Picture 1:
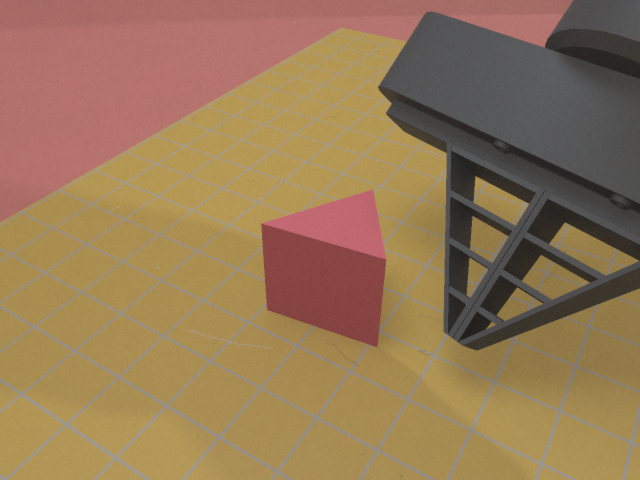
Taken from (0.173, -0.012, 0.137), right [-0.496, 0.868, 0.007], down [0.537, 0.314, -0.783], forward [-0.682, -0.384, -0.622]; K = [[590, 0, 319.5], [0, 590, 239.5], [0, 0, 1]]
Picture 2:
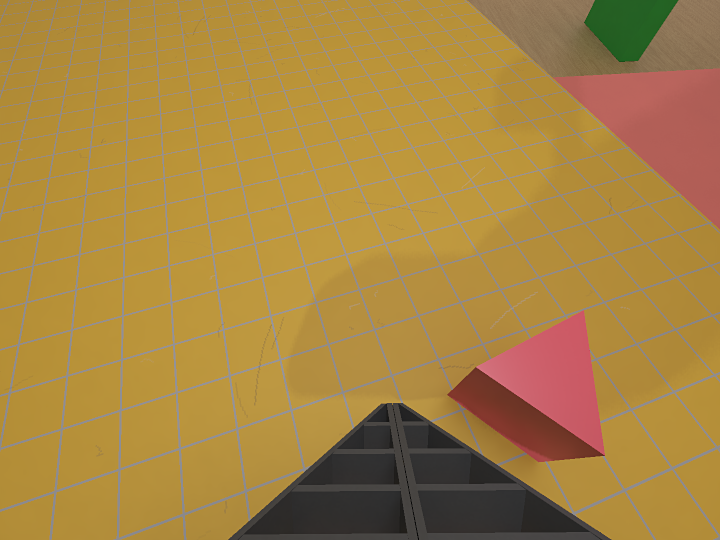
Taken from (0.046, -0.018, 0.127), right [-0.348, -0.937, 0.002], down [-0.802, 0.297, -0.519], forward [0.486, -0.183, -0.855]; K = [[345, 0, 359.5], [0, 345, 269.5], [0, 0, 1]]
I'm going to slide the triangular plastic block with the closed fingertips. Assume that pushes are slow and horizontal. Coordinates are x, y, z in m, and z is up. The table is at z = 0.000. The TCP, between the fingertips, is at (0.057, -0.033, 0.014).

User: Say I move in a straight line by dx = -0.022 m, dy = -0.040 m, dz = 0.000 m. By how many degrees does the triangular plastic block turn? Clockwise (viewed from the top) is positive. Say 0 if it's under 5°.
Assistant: -19
